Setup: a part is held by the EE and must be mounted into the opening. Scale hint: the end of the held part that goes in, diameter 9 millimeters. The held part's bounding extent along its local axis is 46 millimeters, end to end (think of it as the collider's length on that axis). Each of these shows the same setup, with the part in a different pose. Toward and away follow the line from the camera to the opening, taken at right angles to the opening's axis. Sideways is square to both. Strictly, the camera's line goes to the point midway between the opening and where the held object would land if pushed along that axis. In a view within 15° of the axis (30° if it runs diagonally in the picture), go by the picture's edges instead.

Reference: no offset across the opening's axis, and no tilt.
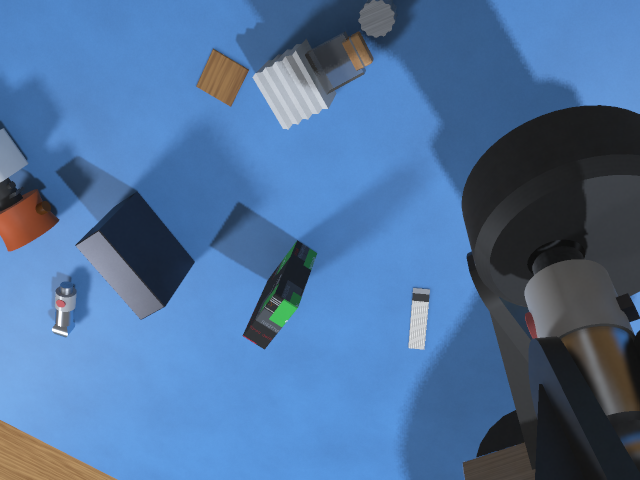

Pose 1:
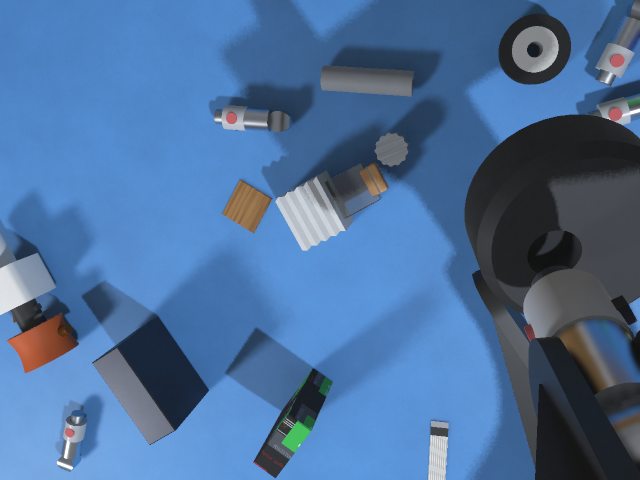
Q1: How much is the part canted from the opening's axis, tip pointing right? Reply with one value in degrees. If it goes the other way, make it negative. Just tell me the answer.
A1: 0
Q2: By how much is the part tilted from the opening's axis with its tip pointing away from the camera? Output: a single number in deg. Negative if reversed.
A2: 0
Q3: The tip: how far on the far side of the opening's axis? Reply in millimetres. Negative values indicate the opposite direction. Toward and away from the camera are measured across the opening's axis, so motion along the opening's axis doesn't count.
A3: 2.0
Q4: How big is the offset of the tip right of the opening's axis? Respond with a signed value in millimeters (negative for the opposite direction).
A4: -2.7
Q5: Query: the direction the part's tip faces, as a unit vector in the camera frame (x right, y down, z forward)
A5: [0.01, -0.50, 0.87]

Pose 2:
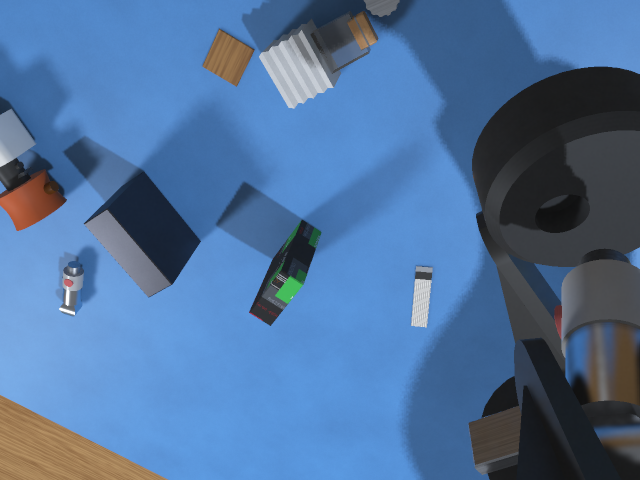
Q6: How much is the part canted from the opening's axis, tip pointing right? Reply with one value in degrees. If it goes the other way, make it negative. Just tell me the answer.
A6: 13
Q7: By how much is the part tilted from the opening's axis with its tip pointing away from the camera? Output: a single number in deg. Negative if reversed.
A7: 11
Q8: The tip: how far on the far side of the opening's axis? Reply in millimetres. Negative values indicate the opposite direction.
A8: 3.4
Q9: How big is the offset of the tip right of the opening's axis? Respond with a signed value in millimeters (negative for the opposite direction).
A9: 3.3
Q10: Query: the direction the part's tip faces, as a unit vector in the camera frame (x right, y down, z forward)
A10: [0.26, -0.67, 0.70]

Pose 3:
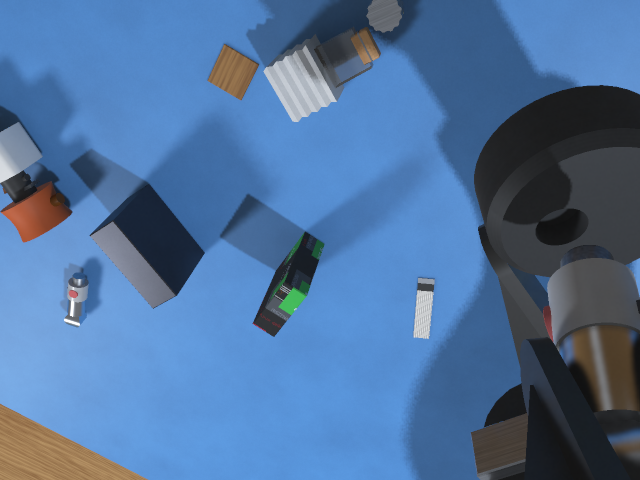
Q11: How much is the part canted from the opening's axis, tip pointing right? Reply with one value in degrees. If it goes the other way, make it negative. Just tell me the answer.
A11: 9
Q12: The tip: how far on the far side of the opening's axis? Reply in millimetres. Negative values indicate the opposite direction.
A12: -3.6
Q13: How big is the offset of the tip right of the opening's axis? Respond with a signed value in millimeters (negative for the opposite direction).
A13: 1.8
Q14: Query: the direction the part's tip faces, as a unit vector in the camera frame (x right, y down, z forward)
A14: [0.14, -0.72, 0.68]

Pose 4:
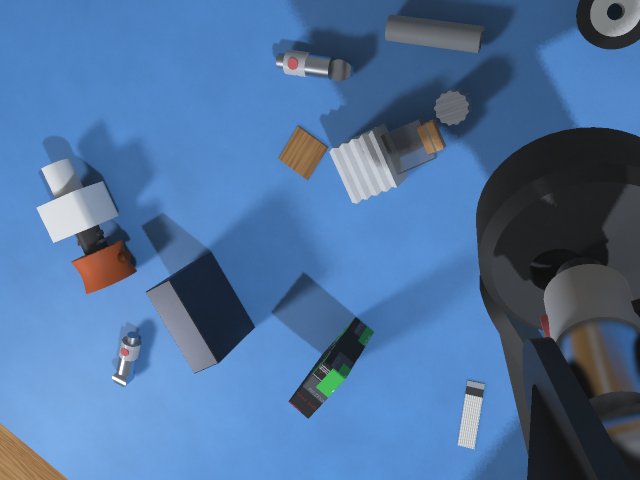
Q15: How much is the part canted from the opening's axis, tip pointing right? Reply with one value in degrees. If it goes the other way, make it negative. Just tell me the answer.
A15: 0
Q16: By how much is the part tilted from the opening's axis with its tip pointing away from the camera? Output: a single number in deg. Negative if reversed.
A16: 0
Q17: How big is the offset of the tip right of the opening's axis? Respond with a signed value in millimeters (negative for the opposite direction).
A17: 3.8
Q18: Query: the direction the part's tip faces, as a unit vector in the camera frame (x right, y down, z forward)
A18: [0.15, -0.58, 0.80]

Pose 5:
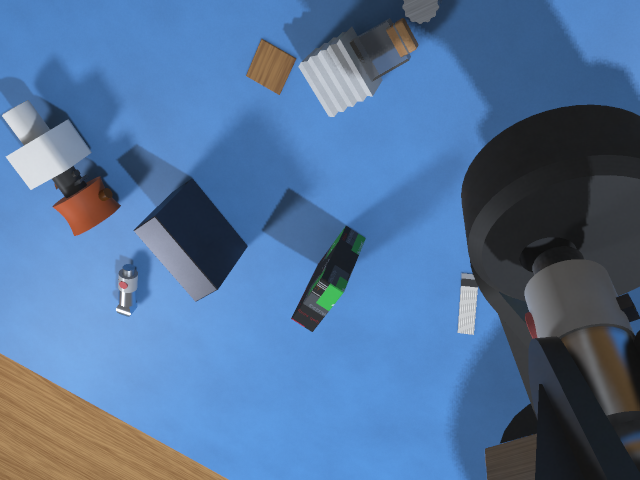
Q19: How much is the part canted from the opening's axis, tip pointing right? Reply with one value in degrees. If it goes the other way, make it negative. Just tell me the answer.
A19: -4
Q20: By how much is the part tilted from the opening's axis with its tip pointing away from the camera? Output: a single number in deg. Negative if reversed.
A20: 0
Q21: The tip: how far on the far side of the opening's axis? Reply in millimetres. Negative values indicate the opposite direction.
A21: -1.3
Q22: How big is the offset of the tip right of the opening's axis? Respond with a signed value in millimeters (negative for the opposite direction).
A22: 1.3
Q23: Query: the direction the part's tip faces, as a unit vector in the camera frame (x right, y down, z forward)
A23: [-0.02, -0.71, 0.70]

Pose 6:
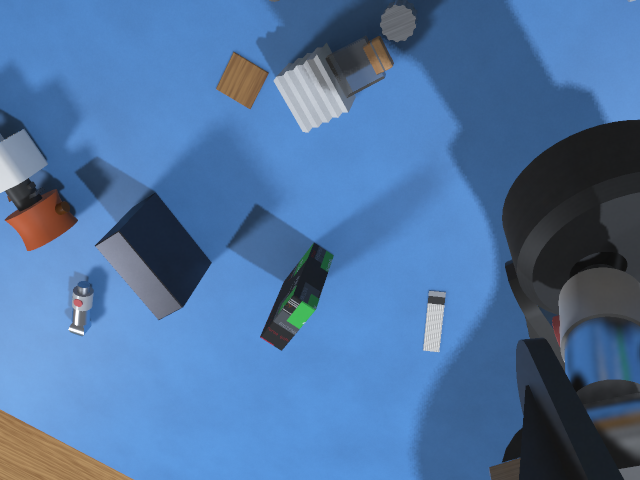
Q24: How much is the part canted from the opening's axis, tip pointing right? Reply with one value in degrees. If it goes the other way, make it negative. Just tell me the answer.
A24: 7
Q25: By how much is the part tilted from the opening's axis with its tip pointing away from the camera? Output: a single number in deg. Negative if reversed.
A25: 20
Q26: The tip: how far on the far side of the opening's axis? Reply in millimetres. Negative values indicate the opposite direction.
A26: 1.4
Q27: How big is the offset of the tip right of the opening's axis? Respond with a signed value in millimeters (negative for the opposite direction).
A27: -0.6
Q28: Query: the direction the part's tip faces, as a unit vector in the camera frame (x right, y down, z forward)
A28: [0.27, -0.50, 0.82]
